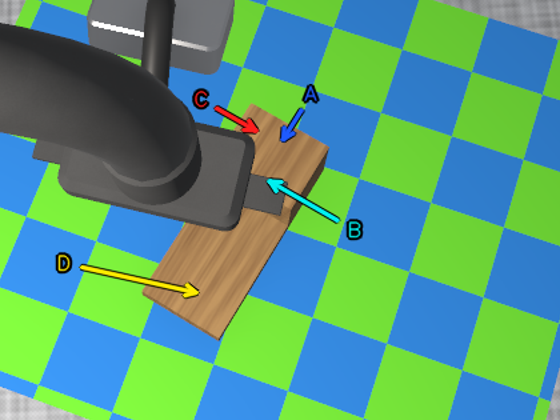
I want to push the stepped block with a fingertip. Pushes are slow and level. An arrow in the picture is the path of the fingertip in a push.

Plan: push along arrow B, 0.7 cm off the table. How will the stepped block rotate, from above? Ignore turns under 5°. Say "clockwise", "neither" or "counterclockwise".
counterclockwise
